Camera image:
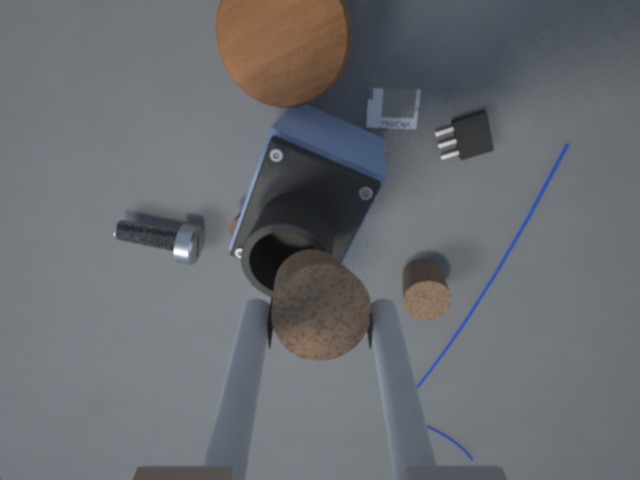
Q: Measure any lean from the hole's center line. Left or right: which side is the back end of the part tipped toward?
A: Right

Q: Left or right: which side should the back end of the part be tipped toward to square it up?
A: Left

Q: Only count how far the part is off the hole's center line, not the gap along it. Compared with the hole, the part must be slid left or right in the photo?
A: Left

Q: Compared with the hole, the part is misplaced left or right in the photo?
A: Right

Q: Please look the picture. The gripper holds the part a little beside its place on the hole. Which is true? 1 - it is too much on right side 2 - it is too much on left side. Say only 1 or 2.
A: 1

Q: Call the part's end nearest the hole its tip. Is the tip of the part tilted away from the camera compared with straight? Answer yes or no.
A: yes

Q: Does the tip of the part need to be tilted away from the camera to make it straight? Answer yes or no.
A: no
